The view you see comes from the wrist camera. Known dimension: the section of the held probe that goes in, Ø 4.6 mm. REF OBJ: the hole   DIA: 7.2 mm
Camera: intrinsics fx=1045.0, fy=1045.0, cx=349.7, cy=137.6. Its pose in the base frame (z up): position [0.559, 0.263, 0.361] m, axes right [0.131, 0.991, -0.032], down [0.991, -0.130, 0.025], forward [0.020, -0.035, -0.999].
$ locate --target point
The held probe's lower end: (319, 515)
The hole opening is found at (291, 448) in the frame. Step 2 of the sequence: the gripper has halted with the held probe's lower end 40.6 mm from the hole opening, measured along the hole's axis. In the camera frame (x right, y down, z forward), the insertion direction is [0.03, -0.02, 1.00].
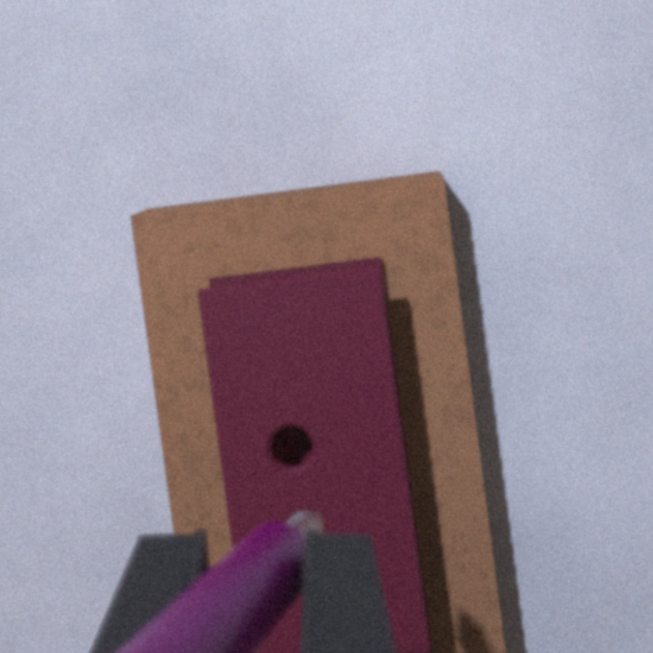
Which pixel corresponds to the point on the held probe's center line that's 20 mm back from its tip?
(275, 562)
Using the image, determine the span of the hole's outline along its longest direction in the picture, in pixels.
42
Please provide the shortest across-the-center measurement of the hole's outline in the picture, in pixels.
41
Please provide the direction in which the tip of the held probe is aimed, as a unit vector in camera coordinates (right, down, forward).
[0.22, 0.08, 0.97]
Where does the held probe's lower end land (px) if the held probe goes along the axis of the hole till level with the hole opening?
(333, 422)
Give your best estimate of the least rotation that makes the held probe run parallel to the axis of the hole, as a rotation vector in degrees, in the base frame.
[-10, 8, 0]
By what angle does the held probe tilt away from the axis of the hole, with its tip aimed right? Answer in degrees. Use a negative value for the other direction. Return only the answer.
12
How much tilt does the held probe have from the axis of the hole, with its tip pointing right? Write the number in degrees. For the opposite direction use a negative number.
12
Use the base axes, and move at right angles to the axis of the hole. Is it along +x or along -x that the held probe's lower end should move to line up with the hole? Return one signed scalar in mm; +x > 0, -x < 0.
3.5
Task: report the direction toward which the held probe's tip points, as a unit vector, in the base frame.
[0.13, 0.17, -0.98]
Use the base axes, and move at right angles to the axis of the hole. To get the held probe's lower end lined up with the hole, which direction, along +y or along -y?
-y
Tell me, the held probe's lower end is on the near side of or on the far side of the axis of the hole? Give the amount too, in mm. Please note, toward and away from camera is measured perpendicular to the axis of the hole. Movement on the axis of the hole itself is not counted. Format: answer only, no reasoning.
6.0 mm to the near side
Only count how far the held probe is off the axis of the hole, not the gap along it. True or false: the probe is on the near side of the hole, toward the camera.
True
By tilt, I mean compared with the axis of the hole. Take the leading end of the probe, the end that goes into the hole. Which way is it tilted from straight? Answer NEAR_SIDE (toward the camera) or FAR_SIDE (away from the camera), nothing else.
FAR_SIDE
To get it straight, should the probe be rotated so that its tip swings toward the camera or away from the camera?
Toward the camera
